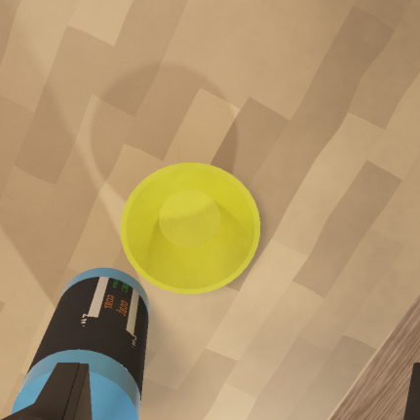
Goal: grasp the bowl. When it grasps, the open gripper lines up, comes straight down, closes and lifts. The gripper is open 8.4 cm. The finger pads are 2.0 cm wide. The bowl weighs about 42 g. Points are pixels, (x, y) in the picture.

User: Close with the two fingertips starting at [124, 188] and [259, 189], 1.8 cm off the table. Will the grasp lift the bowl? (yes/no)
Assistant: yes
